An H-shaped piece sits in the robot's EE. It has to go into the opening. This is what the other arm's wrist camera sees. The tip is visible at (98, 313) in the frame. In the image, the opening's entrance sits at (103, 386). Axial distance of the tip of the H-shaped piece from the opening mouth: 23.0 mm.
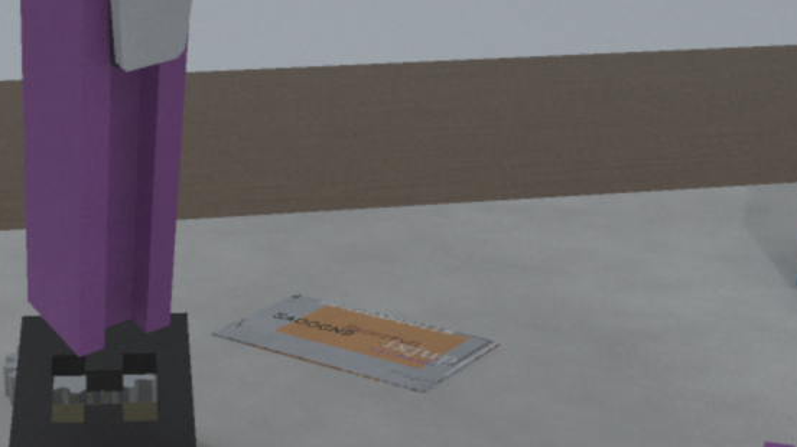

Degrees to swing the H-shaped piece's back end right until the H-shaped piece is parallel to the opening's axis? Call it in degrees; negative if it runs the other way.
-3
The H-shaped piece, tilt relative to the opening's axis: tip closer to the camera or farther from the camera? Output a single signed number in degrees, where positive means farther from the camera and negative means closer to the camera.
1
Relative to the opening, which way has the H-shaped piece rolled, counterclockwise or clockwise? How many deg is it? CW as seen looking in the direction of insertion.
32° counterclockwise
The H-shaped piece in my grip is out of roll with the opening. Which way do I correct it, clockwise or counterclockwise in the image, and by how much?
Clockwise, by 32°.
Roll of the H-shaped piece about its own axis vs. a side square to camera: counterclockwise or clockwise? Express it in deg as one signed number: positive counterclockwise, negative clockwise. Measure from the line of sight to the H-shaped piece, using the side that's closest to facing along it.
31
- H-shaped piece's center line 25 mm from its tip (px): (99, 225)
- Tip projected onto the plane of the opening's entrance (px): (101, 386)
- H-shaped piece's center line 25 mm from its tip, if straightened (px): (93, 224)
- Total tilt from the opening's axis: 3°
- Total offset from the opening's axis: 0.5 mm
